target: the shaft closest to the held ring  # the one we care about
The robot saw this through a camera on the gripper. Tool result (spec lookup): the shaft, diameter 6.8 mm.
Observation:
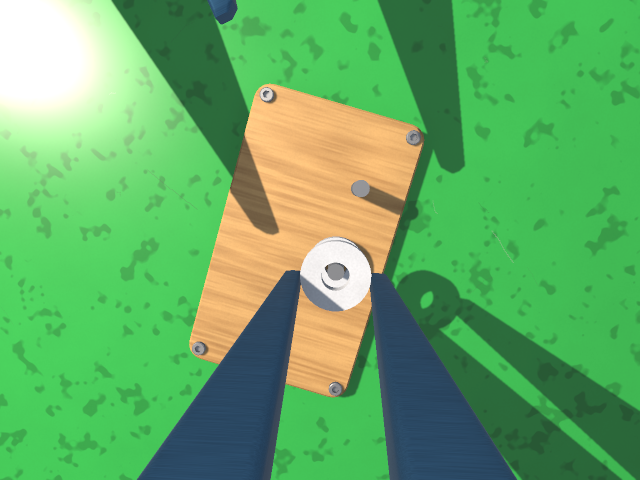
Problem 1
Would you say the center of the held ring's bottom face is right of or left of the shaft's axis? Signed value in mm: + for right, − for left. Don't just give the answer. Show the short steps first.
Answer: Leading end at (335, 273), shaft at (335, 272)
Gap along the axis ≈ 17.5 mm
Pushed straight on, it lands at (335, 265)
Its miss has a component of 0.1 px left
Scale that way ≈ 2.48 px/mm
Offset = 0.1 / 2.48 = 0.0 mm
=> 0.0

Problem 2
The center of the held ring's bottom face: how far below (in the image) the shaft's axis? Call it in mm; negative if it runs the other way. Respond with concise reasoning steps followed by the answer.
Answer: Leading end at (335, 273), shaft at (335, 272)
Gap along the axis ≈ 17.5 mm
Pushed straight on, it lands at (335, 265)
Its miss has a component of 6.6 px up in the image
Scale that way ≈ 2.44 px/mm
Offset = 6.6 / 2.44 = 2.7 mm
=> -2.7
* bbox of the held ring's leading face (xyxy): [301, 239, 370, 307]
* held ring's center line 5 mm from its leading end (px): (335, 276)
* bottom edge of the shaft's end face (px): (335, 280)
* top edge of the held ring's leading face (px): (335, 239)
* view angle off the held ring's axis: 11 degrees
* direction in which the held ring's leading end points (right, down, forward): [0.04, -0.11, 0.99]
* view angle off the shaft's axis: 10 degrees
